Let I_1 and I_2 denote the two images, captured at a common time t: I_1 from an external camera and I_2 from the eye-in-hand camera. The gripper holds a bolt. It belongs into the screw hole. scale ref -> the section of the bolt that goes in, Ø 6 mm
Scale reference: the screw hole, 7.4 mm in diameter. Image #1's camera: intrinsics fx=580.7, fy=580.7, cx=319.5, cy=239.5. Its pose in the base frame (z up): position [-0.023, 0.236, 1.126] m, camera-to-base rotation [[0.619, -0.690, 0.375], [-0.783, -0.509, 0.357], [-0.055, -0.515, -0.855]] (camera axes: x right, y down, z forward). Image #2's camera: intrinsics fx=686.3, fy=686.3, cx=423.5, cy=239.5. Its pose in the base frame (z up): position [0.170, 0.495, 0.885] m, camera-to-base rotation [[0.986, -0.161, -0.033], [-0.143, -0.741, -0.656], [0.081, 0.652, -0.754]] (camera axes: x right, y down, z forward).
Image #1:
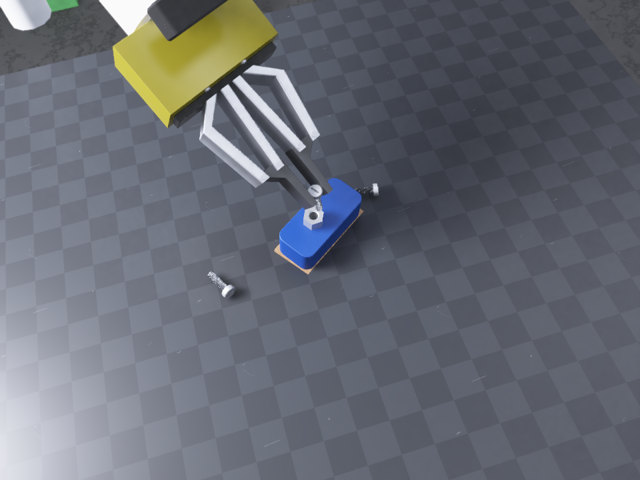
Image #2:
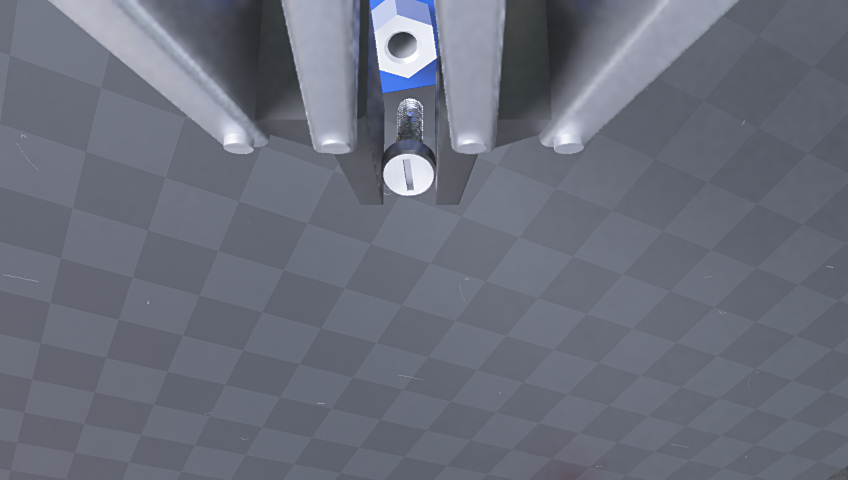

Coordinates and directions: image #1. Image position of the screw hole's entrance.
[313, 215]
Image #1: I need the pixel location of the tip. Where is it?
[319, 208]
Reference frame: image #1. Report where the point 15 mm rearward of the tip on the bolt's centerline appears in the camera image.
[316, 198]
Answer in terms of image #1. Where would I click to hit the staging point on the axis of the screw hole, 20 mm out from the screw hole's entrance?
[314, 203]
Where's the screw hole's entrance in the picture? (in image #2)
[402, 47]
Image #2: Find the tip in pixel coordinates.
[410, 109]
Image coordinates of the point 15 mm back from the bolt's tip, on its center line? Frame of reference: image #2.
[409, 144]
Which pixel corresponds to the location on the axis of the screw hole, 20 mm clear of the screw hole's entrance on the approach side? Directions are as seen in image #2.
[409, 97]
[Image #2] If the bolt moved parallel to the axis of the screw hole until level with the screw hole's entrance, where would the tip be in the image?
[404, 65]
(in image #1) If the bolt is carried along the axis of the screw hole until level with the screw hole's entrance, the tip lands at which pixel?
[318, 219]
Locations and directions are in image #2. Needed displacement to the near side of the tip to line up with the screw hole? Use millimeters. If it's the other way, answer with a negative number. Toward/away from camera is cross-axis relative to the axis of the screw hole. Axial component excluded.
5.0
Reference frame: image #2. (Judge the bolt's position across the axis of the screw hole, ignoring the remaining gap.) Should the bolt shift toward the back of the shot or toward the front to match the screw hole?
Toward the front
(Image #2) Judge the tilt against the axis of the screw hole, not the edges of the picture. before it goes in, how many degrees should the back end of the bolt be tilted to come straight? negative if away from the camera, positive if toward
-8°
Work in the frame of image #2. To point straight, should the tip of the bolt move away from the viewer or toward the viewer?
toward
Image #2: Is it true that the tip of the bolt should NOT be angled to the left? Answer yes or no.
no
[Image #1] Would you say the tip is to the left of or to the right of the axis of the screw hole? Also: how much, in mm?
3.9 mm right
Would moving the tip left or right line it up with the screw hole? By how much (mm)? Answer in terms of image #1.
3.9 mm left
